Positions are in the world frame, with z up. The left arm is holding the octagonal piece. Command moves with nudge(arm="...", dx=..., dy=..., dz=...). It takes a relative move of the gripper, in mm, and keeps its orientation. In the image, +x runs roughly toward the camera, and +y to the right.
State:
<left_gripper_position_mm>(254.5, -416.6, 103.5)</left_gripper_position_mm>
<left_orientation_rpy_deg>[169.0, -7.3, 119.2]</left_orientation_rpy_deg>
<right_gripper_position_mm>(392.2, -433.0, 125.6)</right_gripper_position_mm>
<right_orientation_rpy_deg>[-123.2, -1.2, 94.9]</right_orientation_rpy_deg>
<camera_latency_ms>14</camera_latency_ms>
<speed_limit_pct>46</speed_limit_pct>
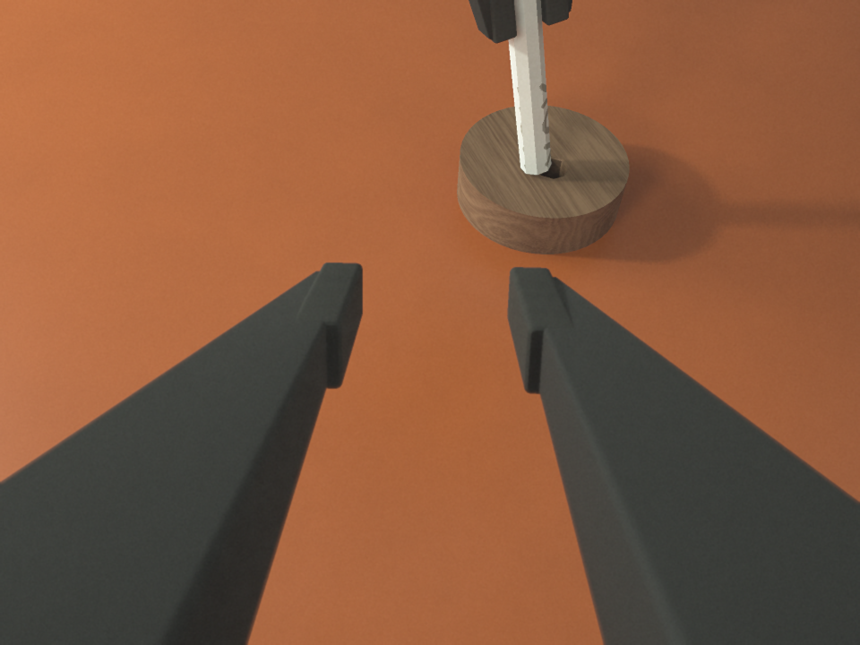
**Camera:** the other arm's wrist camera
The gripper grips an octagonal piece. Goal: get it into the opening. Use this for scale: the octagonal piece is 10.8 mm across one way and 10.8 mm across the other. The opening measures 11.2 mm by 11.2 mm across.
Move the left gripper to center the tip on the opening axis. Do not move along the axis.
nudge(arm="left", dx=-2.5, dy=6.2, dz=0.0)
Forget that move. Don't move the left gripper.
nudge(arm="left", dx=0.0, dy=0.0, dz=0.0)
